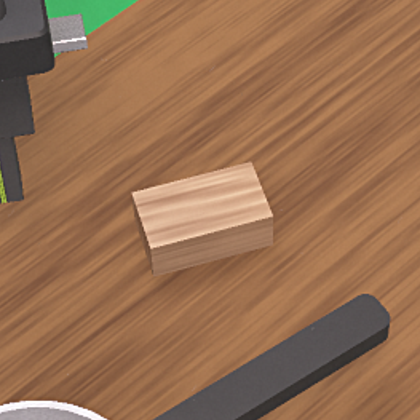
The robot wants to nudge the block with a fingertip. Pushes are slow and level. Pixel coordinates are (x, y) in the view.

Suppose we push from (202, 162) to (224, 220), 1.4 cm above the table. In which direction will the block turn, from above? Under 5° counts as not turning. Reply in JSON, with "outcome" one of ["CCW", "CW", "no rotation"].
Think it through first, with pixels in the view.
In the view, it goes mostly down.
The center of mass is at (202, 218).
The push's line passes right of the center of mass.
Pushing down, right of the center of mass, turns it clockwise.
Answer: {"outcome": "CW"}
